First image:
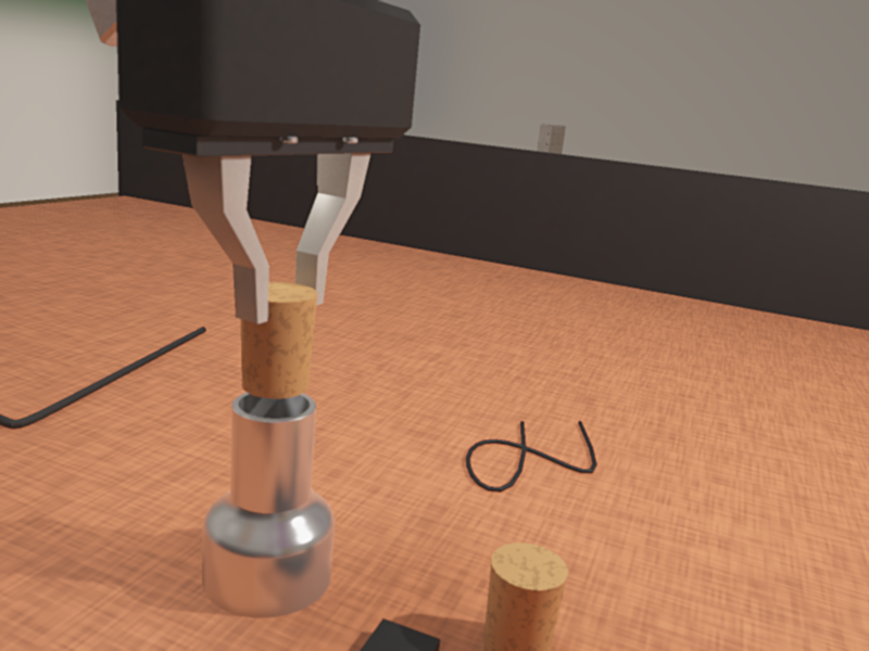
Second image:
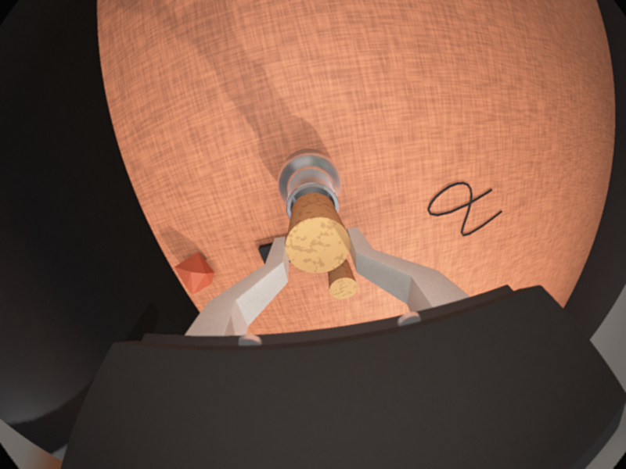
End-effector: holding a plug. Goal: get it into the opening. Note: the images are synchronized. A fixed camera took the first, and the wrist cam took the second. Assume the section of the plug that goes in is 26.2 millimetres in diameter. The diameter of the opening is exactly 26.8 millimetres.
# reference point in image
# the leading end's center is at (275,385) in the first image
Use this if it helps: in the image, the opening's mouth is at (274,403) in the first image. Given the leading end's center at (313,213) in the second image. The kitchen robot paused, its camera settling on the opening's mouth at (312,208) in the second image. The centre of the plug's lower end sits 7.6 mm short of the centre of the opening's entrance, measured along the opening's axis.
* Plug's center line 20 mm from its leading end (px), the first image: (277,335)
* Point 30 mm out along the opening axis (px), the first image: (277,329)
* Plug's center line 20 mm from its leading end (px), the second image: (315,229)
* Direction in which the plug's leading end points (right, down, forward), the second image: [-0.06, -0.47, 0.88]
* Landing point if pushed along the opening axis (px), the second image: (312,208)
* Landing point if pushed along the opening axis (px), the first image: (274,403)
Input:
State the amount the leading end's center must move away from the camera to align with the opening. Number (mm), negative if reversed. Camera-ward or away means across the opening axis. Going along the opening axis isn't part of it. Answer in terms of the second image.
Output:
-0.1
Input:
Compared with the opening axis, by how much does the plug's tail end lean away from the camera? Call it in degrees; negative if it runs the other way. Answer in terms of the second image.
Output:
0
